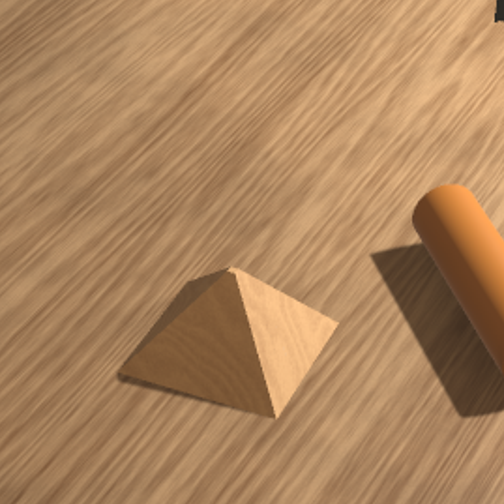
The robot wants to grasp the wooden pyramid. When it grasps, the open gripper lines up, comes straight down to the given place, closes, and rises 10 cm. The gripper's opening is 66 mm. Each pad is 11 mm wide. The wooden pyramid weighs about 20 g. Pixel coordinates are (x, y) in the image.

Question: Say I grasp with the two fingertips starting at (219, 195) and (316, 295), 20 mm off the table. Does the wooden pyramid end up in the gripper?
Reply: No
